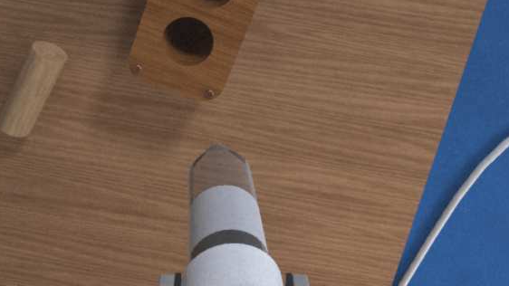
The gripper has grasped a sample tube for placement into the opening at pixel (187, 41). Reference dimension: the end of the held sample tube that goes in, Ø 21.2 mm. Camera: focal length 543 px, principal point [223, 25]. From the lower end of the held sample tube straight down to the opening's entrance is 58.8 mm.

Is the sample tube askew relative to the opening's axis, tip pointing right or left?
left

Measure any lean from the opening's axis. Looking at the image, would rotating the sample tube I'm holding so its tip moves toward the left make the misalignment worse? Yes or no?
Yes

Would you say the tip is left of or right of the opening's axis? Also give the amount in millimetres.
right, 19.5 mm

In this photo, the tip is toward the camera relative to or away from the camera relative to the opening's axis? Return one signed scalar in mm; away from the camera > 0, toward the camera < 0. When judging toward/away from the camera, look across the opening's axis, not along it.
18.2

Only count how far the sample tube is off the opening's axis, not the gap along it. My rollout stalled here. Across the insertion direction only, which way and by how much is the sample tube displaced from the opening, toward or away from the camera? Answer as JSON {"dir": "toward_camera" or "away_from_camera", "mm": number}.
{"dir": "away_from_camera", "mm": 18.2}

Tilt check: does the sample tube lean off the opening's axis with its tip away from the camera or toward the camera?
away

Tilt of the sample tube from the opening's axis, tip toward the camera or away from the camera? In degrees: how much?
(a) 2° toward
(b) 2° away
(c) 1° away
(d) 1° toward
b
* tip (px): [217, 149]
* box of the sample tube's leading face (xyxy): [210, 142, 224, 155]
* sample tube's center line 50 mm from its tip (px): [226, 237]
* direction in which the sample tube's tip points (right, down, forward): [-0.06, -0.28, 0.96]
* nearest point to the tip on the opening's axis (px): [172, 96]
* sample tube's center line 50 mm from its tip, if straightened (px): [209, 241]
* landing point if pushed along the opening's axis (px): [222, 84]
